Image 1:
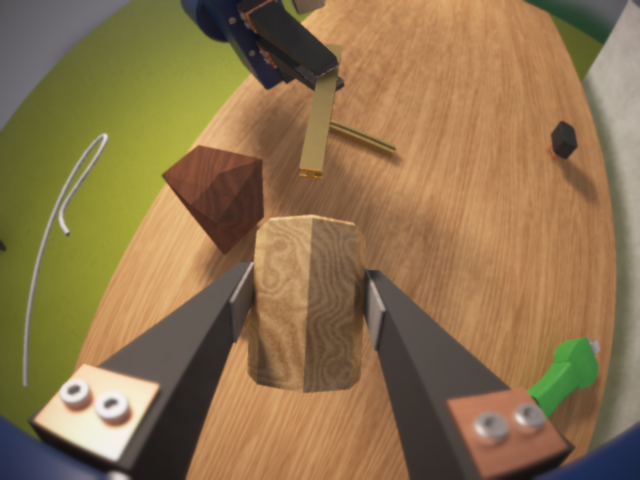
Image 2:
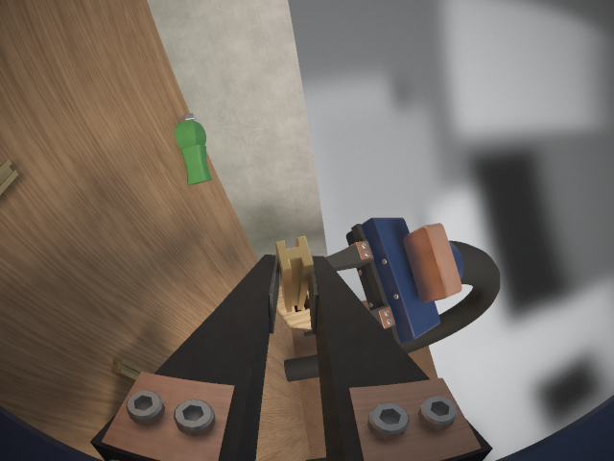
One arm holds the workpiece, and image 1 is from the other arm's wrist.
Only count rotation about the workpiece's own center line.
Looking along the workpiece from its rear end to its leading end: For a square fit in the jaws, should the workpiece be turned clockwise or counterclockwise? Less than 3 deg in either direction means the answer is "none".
Clockwise
